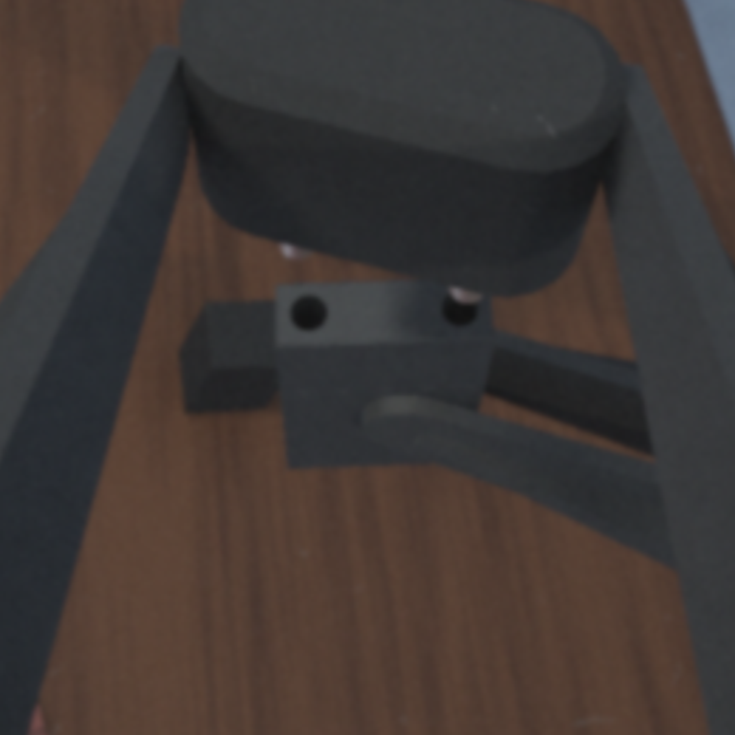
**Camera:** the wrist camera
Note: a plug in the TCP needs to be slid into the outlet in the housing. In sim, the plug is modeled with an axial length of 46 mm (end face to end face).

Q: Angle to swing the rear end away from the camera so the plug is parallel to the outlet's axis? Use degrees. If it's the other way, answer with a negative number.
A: 0
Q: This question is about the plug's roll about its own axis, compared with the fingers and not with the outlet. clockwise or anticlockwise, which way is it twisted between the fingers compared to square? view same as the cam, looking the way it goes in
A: clockwise
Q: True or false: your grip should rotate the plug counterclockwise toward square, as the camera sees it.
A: True
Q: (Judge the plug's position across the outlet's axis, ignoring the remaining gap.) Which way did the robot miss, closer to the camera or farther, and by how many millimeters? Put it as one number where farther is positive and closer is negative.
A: -5.8 mm
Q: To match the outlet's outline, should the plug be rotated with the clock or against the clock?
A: against
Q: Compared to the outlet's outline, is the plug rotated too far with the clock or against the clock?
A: with
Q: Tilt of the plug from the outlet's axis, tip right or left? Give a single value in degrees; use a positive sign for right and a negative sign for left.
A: -1
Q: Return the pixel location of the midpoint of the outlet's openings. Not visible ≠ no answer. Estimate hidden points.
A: (384, 310)
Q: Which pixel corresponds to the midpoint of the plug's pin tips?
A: (382, 263)
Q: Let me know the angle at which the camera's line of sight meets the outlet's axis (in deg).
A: 22
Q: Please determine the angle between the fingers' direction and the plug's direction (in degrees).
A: 56
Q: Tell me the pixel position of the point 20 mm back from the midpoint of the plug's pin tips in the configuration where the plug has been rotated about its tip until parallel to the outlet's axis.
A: (387, 178)
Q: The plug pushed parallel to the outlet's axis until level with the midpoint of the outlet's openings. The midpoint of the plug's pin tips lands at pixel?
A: (377, 354)
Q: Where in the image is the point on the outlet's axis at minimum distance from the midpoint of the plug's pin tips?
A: (390, 215)
